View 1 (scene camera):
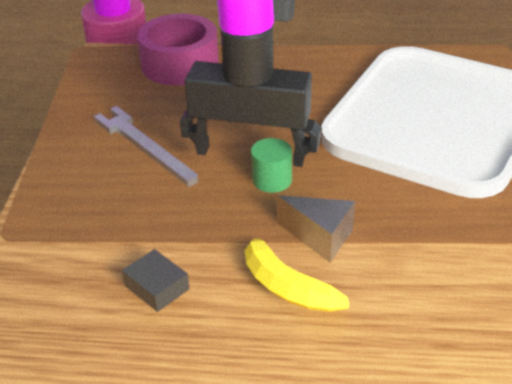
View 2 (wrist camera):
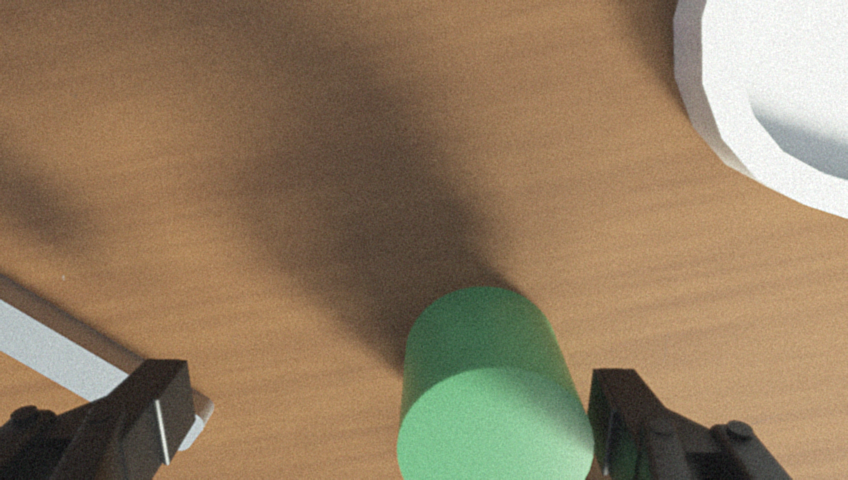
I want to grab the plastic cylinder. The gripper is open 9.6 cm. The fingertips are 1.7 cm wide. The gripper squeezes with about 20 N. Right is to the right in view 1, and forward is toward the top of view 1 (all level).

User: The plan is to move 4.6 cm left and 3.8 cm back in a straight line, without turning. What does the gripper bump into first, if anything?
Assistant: The plastic cylinder
